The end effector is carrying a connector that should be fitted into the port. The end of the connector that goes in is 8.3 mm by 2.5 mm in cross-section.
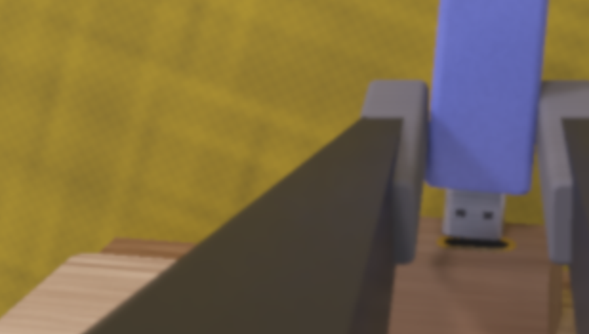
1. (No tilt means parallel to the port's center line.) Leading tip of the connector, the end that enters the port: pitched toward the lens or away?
Toward the lens
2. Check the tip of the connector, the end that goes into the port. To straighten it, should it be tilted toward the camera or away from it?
Away from it
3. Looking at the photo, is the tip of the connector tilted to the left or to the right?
To the left.
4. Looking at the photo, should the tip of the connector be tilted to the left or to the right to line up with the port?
To the right.
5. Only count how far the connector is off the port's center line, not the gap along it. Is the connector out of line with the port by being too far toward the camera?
No
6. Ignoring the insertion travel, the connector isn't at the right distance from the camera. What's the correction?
Bring it closer to the camera.
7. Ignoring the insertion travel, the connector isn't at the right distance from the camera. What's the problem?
It's too far from the camera.
